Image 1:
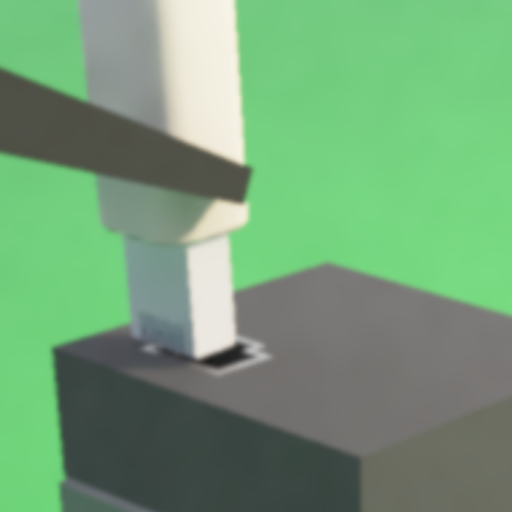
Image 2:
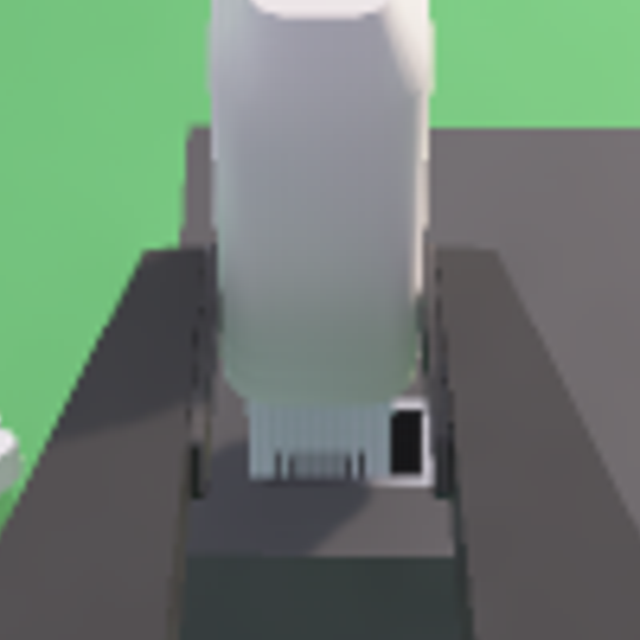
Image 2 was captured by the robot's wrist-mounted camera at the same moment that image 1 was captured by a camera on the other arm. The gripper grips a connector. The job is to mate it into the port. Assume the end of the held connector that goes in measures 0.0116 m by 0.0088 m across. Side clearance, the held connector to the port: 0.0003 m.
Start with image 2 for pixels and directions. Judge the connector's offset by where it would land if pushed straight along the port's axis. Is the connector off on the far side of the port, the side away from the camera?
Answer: No
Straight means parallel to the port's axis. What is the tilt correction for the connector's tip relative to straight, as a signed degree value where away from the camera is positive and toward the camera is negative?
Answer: -1.7°
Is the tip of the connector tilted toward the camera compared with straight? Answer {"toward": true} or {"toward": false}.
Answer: {"toward": false}
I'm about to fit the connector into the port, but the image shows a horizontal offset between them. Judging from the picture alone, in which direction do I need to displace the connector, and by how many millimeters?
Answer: Right, 3 mm.
